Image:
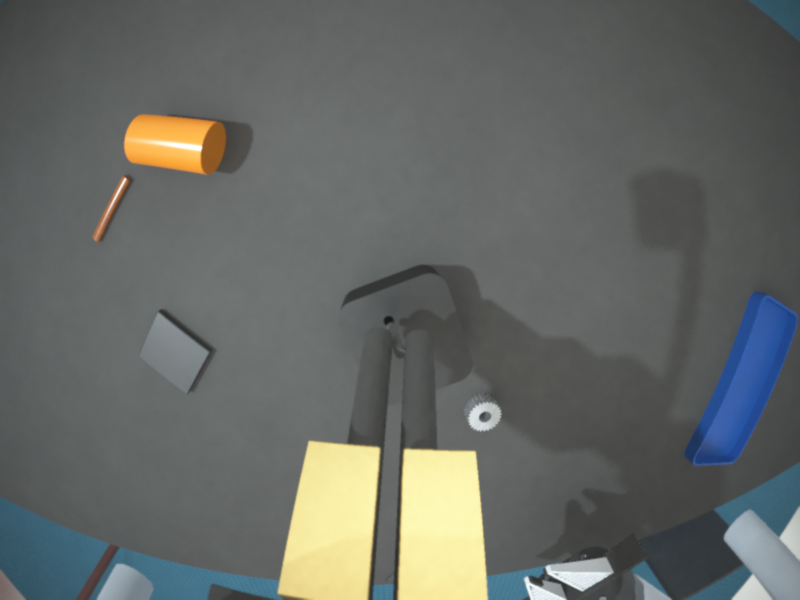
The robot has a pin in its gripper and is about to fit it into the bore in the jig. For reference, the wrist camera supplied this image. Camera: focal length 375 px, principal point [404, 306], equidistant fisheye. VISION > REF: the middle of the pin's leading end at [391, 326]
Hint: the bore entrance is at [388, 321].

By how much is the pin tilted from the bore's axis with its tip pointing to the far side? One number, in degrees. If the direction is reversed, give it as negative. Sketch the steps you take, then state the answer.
Tip at [391, 326]
30 mm back along its center line: [400, 352]
If it were straight, that would be at [393, 348]
The difference has a component of 4.4 px to the far side
At about 2.16 px/mm, that's 4.4 / 2.16 = 2.0 mm
Its rear end leans asin(2.0 / 30) = 4° that way, so its tip points to the near side
Final answer: -4

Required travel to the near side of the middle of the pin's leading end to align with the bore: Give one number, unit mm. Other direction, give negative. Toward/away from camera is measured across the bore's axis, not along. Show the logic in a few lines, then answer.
Tip at [391, 326], bore at [388, 321]
Gap along the axis ≈ 9.1 mm
Pushed straight in, it lands at [390, 321]
Its miss has a component of 0.7 px to the far side
Scale that way ≈ 1.82 px/mm
Offset = 0.7 / 1.82 = 0.4 mm
Final answer: 0.4

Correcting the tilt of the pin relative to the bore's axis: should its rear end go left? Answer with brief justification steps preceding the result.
Tip at [391, 326]
30 mm back along its center line: [400, 352]
If it were straight, that would be at [393, 348]
The difference has a component of 5.8 px right
At about 2.34 px/mm, that's 5.8 / 2.34 = 2.5 mm
Its rear end leans asin(2.5 / 30) = 5° that way, so its tip points left
Final answer: Yes
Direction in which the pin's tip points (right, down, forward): [-0.15, -0.31, 0.94]
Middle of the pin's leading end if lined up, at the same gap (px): [389, 326]
